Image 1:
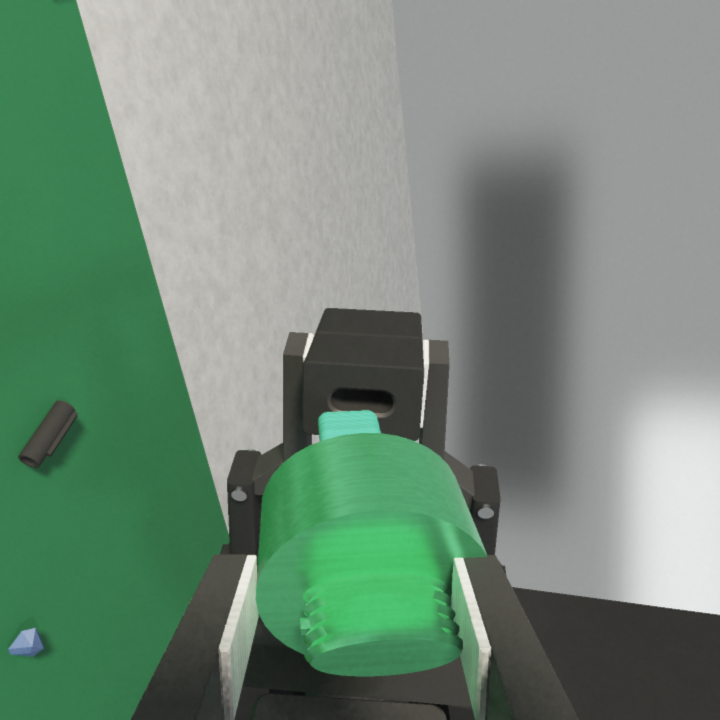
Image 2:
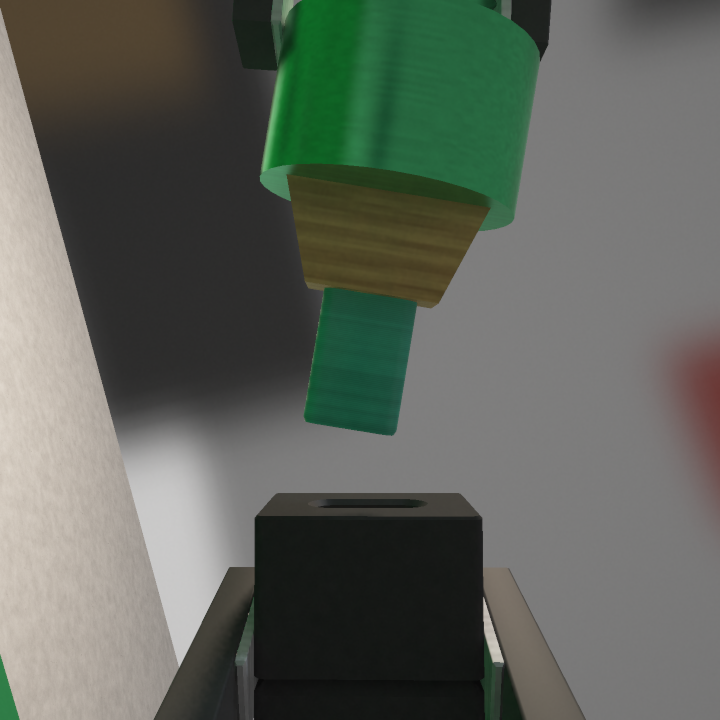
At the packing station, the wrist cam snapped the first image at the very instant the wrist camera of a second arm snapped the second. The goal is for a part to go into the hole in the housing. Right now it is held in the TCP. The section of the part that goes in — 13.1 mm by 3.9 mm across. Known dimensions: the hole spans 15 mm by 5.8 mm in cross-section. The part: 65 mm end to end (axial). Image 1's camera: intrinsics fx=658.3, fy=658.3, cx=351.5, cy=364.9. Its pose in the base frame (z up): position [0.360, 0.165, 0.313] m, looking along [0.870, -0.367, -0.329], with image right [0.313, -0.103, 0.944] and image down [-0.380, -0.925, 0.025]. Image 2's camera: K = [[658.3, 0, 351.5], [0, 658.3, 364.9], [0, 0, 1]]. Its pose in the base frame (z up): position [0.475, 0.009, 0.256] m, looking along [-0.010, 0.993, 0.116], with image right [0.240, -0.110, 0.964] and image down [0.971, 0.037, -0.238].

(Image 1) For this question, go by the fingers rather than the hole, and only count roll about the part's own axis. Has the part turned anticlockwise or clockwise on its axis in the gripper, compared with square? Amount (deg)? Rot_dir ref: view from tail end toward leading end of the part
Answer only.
0°
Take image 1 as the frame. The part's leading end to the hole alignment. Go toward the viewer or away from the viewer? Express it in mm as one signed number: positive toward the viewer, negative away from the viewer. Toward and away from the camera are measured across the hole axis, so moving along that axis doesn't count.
-0.4
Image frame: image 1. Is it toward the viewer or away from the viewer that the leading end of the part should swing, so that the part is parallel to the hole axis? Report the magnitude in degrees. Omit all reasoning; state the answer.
away, 1°
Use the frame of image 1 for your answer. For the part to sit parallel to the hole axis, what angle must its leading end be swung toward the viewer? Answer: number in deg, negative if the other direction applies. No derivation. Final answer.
-1
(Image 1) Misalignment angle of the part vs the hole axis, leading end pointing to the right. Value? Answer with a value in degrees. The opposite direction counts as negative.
-10
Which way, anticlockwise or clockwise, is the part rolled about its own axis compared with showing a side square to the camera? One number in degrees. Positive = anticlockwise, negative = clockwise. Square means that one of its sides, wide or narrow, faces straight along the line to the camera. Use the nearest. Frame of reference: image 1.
-8
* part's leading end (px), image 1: (347, 418)
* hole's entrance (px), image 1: (361, 402)
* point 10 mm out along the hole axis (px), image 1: (358, 421)
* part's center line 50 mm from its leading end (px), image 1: (373, 576)
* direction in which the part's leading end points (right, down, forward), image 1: [-0.09, -0.41, 0.91]
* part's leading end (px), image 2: (349, 428)
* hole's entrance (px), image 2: (367, 503)
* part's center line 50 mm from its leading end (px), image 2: (407, 73)
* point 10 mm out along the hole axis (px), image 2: (367, 430)
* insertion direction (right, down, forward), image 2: [0.00, 1.00, -0.04]
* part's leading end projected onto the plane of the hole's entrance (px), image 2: (349, 502)
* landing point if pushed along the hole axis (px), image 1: (351, 399)
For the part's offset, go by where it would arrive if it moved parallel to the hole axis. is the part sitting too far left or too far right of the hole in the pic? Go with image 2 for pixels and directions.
too far left
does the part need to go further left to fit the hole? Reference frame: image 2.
no
